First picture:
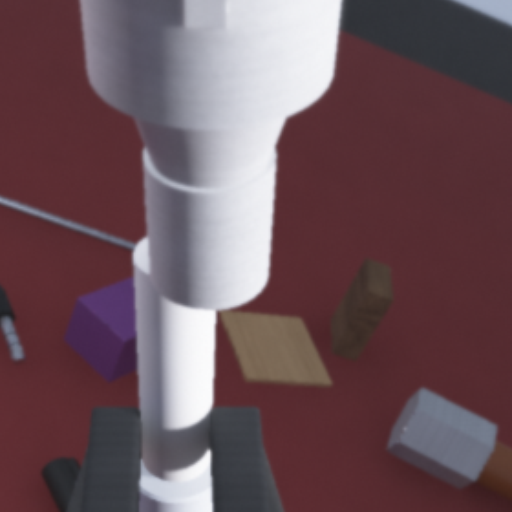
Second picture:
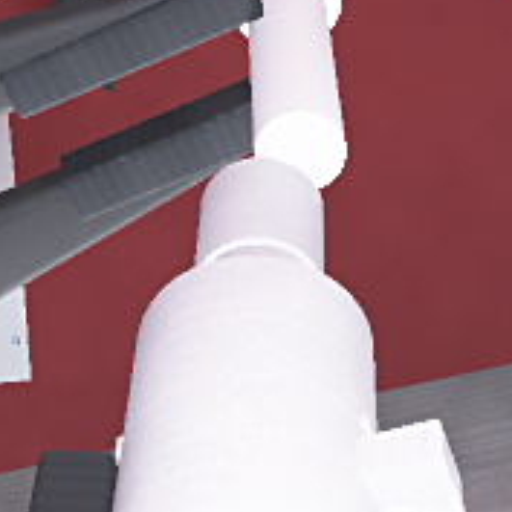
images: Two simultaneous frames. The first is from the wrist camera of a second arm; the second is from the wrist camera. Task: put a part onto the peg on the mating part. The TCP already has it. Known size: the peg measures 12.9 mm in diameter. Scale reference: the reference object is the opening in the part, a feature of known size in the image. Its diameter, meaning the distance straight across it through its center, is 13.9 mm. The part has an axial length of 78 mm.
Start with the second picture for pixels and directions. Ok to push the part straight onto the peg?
No. Tilt the part's back end 3° to the right, pivoting on its leading end. Shift the part 5.9 mm to the right and 7.2 mm toward the viewer. Then push it straight on.
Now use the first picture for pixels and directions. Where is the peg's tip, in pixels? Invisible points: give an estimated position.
[175, 243]
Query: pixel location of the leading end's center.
[208, 271]
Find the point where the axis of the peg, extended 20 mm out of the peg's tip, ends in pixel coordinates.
[174, 125]
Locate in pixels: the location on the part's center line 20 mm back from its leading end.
[209, 154]
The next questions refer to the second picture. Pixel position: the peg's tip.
[300, 160]
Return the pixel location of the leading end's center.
[262, 209]
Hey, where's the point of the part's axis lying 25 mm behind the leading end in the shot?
[256, 315]
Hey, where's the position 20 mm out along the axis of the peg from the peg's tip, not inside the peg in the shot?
[308, 240]
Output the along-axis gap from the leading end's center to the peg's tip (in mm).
0.6
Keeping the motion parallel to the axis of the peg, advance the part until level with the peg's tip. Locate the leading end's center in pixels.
[262, 207]
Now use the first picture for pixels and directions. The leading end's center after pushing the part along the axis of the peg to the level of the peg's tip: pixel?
[208, 275]
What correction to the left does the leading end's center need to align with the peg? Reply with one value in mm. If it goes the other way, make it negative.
5.1
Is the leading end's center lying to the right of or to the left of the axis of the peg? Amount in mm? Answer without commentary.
5.1 mm right
